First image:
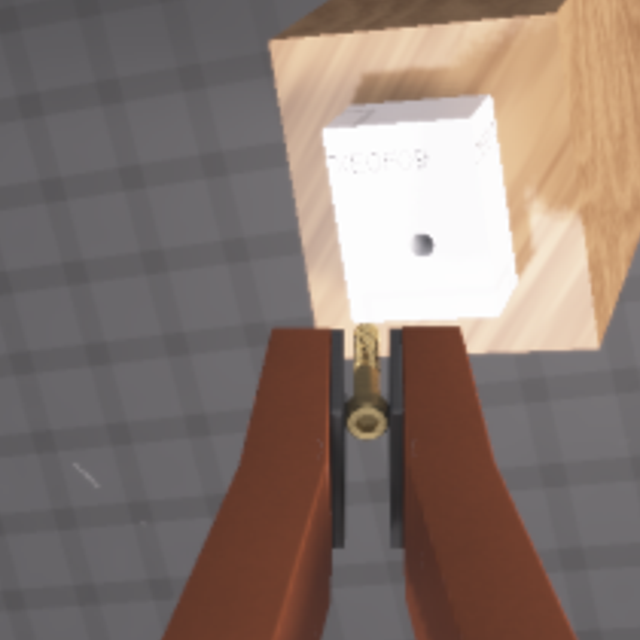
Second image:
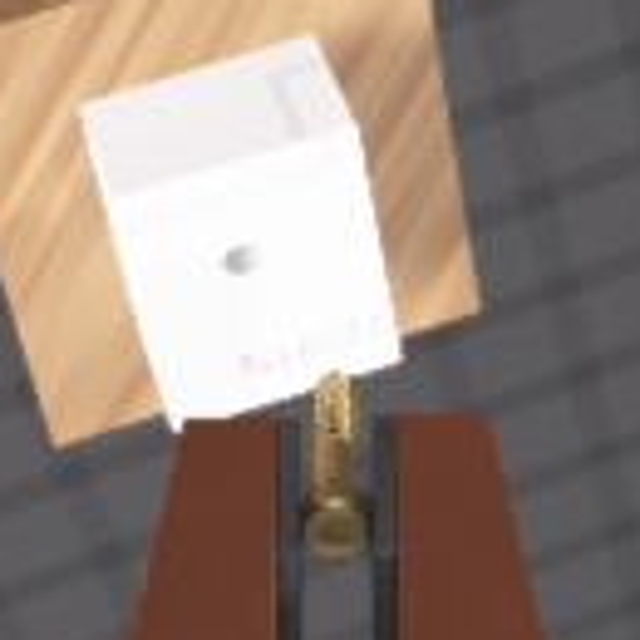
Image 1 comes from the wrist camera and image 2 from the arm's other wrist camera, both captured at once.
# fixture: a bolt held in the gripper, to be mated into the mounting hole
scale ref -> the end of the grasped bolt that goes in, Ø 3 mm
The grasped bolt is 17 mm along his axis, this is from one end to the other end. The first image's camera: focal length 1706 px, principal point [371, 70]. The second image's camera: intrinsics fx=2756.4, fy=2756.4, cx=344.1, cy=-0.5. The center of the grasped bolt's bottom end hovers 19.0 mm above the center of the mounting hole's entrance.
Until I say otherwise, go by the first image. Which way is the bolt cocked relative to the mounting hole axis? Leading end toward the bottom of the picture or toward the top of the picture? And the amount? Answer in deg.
11 deg up

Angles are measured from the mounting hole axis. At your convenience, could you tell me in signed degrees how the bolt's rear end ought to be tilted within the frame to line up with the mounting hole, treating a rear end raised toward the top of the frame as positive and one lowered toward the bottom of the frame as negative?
+11°

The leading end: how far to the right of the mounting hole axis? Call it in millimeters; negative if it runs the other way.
-2

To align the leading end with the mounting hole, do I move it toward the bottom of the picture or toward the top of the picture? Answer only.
Up

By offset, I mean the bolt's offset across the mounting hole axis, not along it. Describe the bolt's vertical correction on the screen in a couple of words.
Move it up

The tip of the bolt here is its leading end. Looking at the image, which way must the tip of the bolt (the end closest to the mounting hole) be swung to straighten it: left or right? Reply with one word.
right

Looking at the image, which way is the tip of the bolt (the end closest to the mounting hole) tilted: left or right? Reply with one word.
left
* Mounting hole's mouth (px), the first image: [421, 245]
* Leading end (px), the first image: [366, 332]
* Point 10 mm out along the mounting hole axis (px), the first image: [401, 273]
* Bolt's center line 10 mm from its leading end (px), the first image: [366, 384]
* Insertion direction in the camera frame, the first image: [0.27, -0.24, 0.93]
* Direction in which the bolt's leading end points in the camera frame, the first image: [-0.01, -0.43, 0.90]
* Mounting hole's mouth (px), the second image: [243, 259]
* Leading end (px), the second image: [335, 386]
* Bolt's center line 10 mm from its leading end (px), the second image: [336, 469]
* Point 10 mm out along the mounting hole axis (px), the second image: [278, 347]
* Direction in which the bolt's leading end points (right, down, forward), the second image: [-0.01, -0.43, 0.90]
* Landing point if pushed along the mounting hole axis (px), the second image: [265, 215]
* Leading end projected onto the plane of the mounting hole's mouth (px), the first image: [407, 274]

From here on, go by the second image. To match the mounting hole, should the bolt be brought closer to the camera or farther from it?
Farther

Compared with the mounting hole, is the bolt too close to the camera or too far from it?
Too close

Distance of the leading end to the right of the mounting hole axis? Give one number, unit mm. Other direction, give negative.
3

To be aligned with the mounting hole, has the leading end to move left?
Yes

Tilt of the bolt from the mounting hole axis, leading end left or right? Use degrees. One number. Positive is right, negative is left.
12
